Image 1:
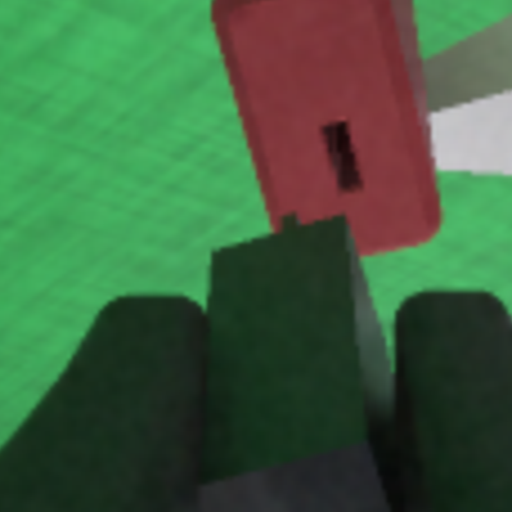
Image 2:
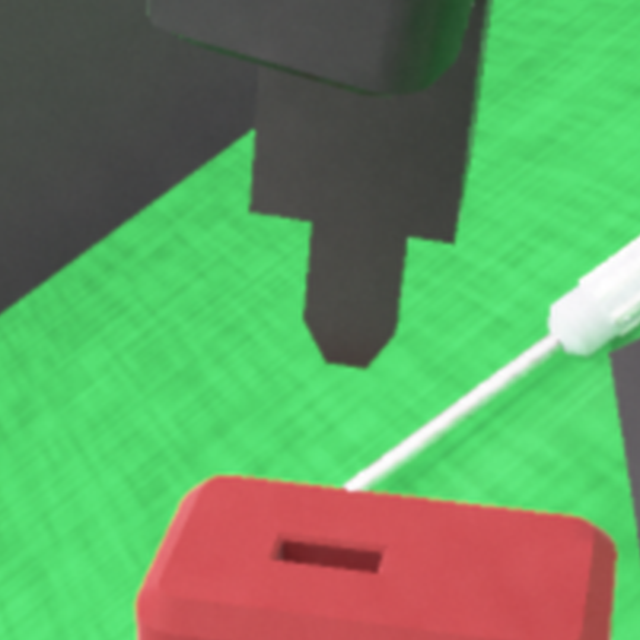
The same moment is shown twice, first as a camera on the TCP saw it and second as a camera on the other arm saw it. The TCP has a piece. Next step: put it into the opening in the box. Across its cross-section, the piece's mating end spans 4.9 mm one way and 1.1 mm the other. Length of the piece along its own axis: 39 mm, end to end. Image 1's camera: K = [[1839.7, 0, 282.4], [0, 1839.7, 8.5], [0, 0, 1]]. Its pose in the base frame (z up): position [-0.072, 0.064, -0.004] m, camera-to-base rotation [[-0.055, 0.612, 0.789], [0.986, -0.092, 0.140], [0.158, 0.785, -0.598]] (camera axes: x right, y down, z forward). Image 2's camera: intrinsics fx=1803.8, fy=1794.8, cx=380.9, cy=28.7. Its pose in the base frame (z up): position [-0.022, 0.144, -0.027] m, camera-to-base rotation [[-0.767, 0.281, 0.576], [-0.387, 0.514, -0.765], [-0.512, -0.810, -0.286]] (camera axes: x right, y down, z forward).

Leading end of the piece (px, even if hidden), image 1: (298, 228)
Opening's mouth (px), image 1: (342, 157)
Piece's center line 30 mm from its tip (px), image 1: (305, 454)
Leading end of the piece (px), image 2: (346, 363)
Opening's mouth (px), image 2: (329, 552)
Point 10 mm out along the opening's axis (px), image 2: (326, 394)
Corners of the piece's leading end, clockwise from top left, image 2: (327, 357), (367, 364), (365, 370), (325, 363)
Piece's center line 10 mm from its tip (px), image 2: (362, 202)
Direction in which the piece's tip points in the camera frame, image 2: [-0.09, 0.89, 0.44]
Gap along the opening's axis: 1.0 cm
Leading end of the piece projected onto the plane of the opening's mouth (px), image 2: (347, 515)
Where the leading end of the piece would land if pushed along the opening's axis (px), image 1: (298, 162)
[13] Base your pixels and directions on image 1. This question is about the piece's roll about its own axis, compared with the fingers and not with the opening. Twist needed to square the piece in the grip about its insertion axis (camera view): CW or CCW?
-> CW
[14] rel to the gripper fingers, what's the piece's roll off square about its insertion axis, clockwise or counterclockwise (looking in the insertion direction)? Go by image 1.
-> counterclockwise
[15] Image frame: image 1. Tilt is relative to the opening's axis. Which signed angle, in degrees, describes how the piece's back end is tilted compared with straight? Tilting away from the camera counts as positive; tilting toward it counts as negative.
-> -6°
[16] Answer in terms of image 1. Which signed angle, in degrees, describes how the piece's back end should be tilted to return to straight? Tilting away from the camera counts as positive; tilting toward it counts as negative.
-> +6°
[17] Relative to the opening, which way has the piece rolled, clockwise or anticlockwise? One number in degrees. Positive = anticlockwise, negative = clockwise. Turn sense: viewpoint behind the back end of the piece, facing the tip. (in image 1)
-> +3
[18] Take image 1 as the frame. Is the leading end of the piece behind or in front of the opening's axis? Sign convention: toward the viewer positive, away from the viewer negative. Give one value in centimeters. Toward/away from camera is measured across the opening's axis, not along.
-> 0.0
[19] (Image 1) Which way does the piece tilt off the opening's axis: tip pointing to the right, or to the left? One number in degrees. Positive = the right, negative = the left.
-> -1
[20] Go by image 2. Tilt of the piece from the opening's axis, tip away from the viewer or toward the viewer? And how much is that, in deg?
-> Away, 4°
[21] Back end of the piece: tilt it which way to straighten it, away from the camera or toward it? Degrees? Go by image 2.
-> Away from the camera, 4°
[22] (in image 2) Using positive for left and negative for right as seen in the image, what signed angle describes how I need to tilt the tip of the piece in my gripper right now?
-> -5°
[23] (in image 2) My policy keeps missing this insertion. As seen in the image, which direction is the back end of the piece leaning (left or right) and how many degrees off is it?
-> Right, 5 degrees
